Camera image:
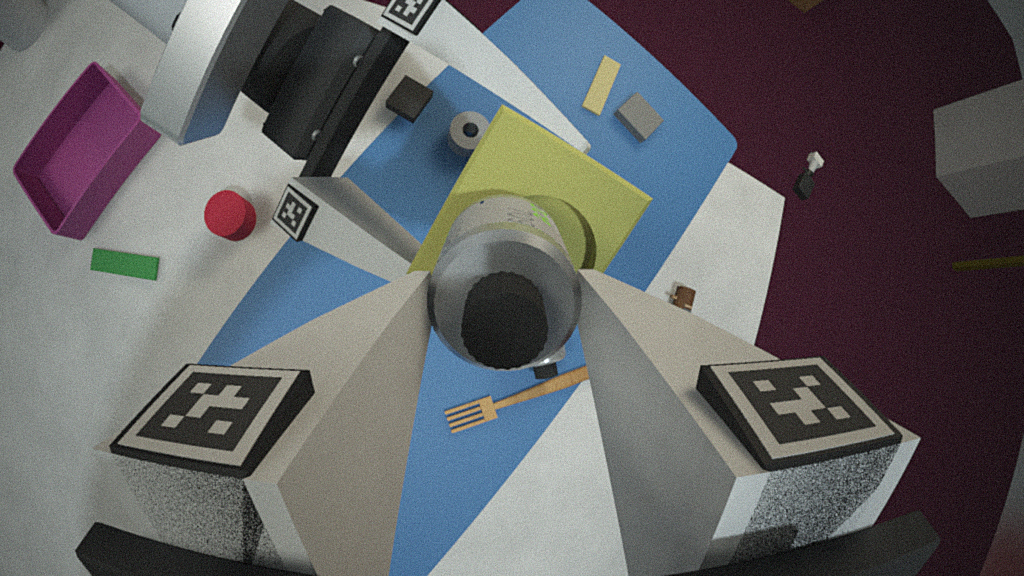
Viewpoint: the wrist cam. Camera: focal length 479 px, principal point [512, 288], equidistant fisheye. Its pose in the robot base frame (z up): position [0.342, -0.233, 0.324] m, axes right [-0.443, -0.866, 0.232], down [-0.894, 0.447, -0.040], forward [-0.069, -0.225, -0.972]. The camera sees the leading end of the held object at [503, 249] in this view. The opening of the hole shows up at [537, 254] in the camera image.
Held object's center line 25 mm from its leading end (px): [504, 278]
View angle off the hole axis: 17°
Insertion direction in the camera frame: [0.00, -0.35, 0.94]
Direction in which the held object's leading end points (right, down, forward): [-0.02, -0.38, 0.93]
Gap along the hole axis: 9.0 mm
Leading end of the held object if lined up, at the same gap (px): [538, 262]
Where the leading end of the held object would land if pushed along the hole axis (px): [504, 242]
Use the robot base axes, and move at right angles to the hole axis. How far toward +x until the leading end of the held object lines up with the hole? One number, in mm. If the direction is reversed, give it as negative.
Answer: -8.4
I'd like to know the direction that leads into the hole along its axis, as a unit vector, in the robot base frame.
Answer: [0.25, -0.37, -0.89]
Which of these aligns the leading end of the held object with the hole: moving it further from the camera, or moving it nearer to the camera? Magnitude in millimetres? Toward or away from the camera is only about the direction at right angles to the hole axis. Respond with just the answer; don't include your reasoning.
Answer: Further, 4.8 mm
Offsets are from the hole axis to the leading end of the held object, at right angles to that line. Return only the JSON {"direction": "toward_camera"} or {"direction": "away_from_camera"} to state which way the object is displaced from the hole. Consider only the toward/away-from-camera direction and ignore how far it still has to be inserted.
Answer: {"direction": "toward_camera"}
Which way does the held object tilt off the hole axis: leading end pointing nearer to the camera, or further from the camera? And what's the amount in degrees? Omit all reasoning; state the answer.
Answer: Nearer, 1°
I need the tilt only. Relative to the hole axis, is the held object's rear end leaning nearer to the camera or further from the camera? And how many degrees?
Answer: Further, 1°
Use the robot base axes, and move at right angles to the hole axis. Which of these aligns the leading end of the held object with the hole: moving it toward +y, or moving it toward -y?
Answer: -y
